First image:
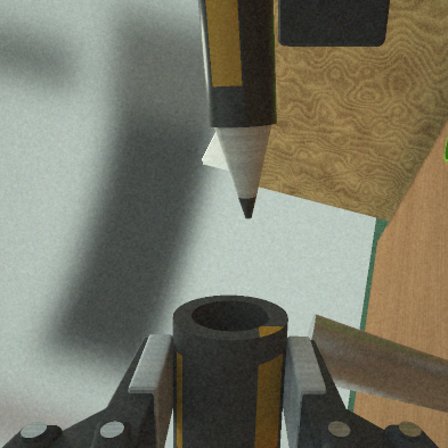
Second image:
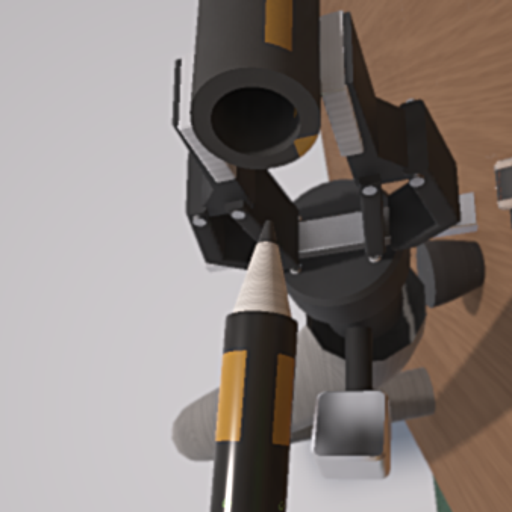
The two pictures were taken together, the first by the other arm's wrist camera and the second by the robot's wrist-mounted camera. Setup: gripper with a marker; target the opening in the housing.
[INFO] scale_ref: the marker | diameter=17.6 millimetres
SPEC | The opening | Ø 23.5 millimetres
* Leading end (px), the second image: x=269, y=222
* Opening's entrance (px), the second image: x=255, y=124
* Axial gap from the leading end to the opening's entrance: 30 mm
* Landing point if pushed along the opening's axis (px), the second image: x=271, y=124
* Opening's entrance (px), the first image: x=231, y=314

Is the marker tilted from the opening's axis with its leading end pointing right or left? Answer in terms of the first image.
Right

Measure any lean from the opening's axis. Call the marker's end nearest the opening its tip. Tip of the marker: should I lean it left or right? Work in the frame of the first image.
Left.

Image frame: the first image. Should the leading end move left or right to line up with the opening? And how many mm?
Left, 4 mm

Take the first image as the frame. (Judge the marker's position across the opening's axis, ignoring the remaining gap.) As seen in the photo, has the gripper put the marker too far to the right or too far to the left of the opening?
It has put it too far to the right.

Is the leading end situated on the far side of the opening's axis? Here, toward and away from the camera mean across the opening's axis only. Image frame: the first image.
No

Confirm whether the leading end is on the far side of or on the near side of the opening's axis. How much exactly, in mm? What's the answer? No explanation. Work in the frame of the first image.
Near side, 1 mm
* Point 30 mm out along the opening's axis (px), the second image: x=252, y=222

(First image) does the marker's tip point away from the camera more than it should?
yes
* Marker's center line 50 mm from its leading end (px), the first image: x=236, y=16
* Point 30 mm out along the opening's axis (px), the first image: x=234, y=215
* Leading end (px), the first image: x=248, y=217
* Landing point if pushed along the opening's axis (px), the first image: x=244, y=316
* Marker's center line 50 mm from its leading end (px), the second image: x=254, y=423
